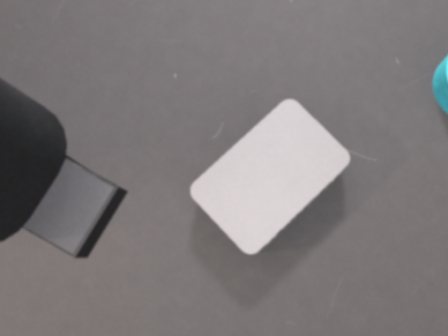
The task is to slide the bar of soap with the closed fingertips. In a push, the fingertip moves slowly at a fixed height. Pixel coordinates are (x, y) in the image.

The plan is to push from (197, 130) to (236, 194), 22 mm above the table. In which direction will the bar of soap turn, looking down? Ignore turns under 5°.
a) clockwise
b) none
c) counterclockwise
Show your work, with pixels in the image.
In the image, it goes mostly down.
The center of mass is at (270, 178).
The push's line passes left of the center of mass.
Pushing down, left of the center of mass, turns it counterclockwise.
Answer: c
